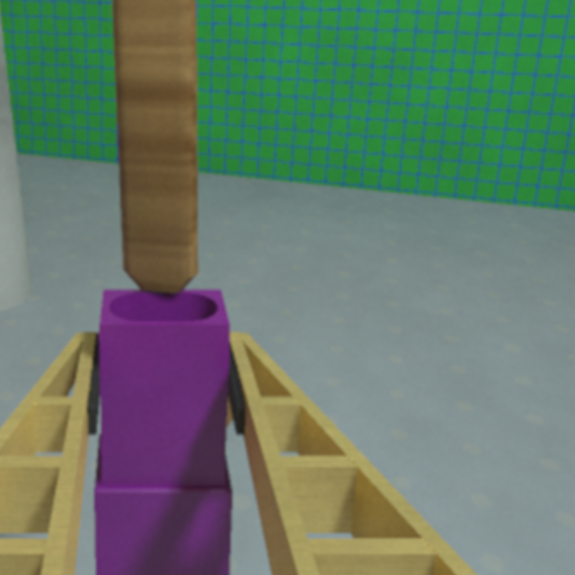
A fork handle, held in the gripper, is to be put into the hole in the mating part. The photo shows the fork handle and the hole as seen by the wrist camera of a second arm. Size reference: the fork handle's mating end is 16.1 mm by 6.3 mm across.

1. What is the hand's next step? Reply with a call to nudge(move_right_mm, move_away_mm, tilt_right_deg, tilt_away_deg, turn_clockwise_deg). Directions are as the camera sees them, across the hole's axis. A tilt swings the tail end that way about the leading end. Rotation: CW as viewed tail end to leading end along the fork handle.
nudge(0.6, -6.7, 2, 2, -14)
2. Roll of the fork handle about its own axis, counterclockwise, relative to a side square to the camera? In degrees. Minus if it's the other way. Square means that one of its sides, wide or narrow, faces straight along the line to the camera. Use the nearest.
-13
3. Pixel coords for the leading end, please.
[160, 287]
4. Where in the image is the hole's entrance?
[163, 306]
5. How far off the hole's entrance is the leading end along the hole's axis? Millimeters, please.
1 mm
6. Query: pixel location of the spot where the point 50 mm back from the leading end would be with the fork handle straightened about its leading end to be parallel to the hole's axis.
[162, 49]
